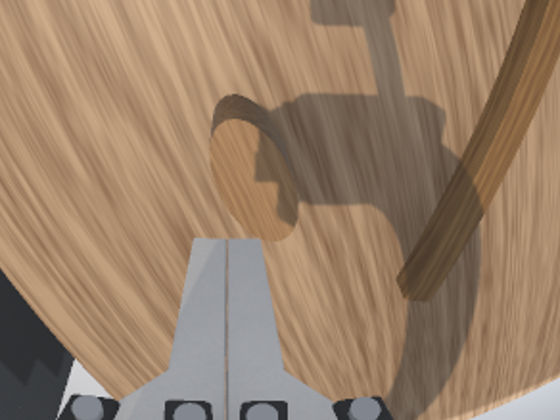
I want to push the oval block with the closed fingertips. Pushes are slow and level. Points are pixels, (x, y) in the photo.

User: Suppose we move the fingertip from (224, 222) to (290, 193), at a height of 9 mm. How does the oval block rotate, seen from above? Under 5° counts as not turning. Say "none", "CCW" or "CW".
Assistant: CCW

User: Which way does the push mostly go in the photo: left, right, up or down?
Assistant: right
